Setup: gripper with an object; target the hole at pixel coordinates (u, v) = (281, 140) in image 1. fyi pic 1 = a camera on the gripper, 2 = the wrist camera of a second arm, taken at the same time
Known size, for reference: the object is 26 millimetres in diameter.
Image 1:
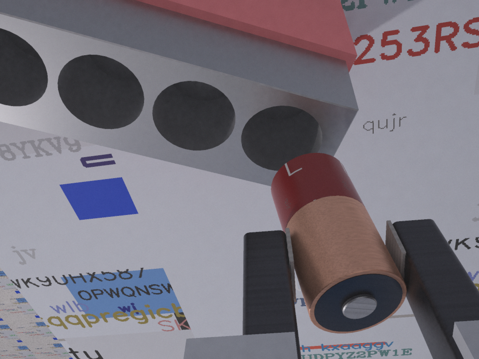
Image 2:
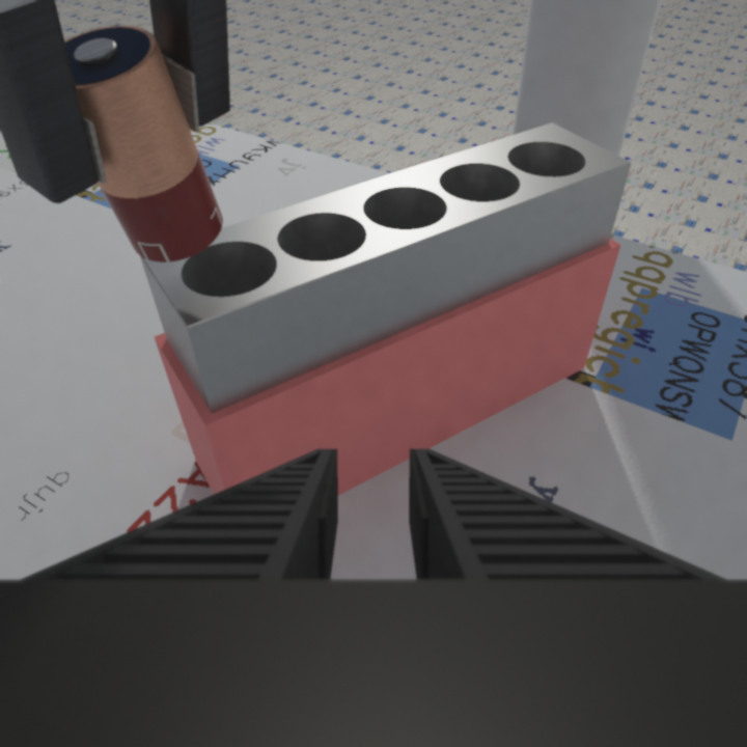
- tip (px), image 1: (308, 183)
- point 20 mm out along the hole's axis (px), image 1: (283, 177)
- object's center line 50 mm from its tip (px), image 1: (358, 304)
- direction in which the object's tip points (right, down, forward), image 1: [-0.15, -0.62, 0.77]
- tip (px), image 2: (177, 230)
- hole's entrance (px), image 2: (229, 267)
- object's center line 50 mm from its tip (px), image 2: (97, 54)
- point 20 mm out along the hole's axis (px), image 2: (216, 207)
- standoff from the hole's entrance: 14.0 mm
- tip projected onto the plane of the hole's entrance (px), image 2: (188, 271)
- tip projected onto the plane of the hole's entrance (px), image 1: (305, 157)
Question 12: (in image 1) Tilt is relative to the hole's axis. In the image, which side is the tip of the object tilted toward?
Left
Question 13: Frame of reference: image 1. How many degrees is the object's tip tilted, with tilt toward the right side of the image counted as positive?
-11°
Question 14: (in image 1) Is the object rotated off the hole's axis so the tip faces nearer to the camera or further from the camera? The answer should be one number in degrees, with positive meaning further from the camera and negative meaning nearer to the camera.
1
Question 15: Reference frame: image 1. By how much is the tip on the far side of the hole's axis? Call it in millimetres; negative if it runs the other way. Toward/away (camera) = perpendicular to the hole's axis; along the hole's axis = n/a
8.7
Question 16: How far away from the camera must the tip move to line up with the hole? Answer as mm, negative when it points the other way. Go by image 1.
-8.7
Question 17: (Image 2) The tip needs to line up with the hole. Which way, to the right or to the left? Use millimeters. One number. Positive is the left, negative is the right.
-11.7
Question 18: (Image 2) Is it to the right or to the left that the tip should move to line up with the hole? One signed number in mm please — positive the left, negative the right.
-11.7
